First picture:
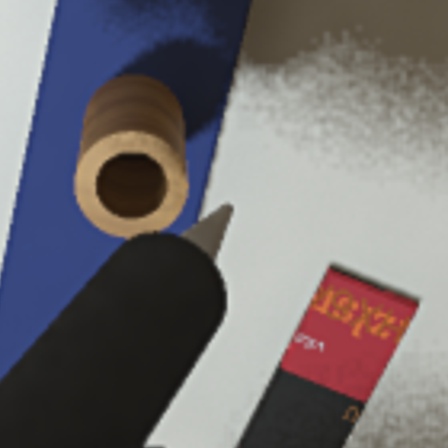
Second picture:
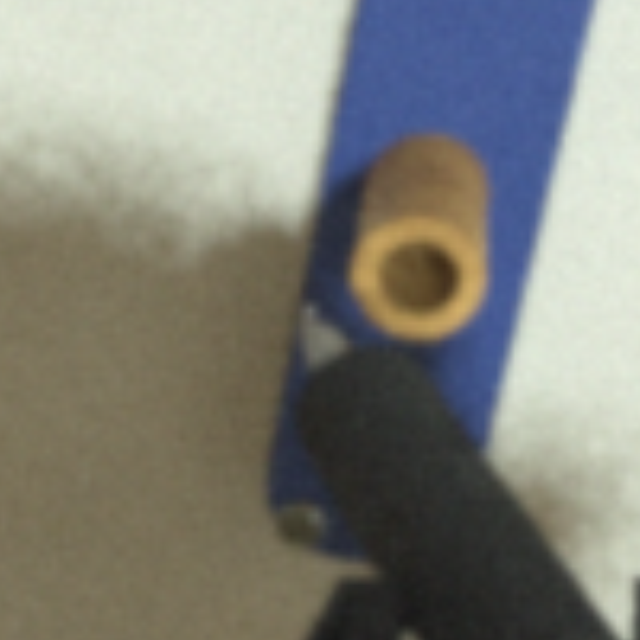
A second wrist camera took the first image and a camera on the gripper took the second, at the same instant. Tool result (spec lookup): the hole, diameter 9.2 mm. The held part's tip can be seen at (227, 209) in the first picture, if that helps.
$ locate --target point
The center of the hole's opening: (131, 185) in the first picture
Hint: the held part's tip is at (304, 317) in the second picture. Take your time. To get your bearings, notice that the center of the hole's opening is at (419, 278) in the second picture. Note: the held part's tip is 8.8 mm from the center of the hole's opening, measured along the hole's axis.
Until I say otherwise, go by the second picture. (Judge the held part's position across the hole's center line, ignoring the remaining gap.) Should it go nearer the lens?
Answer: Yes
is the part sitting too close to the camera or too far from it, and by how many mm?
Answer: too far from the camera, 2 mm
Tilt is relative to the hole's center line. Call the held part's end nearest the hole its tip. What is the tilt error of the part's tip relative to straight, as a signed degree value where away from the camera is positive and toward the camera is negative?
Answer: +5°
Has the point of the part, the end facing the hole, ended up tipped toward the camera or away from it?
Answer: Away from it
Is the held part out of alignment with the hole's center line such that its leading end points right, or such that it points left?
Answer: Left
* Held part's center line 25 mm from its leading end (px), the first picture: (158, 300)
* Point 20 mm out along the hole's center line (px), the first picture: (129, 249)
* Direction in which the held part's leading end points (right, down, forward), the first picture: [0.36, -0.28, 0.89]
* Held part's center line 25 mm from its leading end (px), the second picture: (370, 419)
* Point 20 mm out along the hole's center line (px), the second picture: (410, 363)
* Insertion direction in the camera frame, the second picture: [-0.03, -0.41, 0.91]
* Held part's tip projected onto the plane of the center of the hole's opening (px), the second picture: (312, 281)
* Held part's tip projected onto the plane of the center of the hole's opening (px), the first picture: (223, 182)
